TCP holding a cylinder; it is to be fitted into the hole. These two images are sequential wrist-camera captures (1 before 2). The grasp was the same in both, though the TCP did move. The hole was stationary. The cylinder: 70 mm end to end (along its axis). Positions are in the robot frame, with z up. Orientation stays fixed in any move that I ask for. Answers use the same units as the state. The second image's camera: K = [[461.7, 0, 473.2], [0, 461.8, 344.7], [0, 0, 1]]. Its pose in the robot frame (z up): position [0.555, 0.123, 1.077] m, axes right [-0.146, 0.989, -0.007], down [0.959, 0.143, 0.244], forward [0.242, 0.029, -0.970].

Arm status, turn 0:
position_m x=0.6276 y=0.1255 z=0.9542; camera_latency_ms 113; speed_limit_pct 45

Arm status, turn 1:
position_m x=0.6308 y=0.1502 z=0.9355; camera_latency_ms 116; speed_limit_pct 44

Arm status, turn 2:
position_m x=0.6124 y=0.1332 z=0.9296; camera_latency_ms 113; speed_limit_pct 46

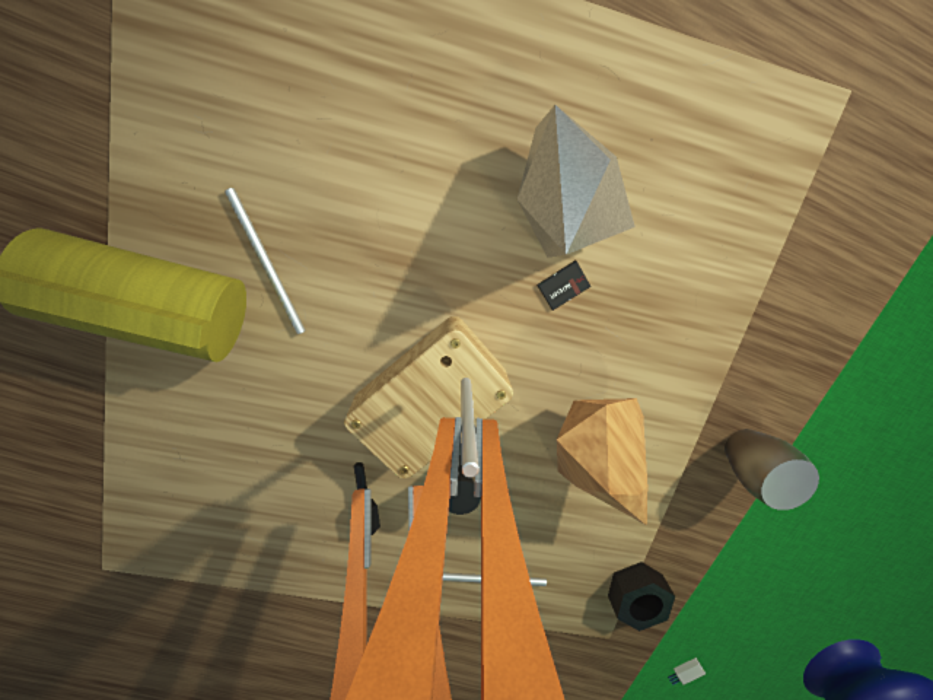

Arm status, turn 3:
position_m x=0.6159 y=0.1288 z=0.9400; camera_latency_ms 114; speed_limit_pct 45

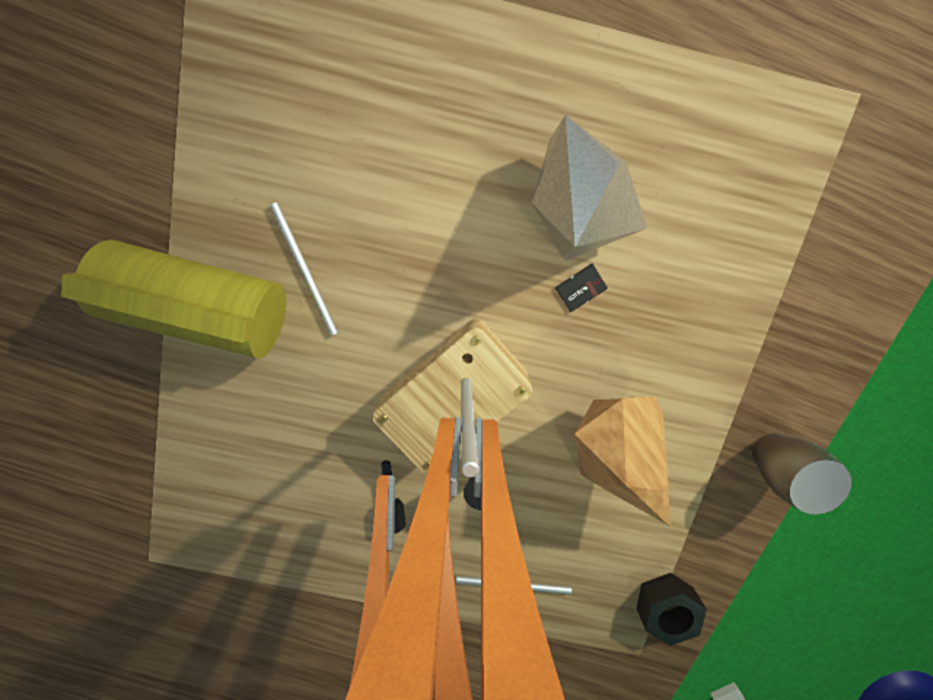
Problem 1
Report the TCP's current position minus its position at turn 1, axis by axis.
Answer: x=-0.0149 y=-0.0214 z=0.0045
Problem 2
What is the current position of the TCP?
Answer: x=0.6159 y=0.1288 z=0.9400
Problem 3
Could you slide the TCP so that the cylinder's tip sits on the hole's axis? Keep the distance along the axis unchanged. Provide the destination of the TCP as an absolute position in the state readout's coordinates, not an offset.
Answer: x=0.6156 y=0.1288 z=0.9400
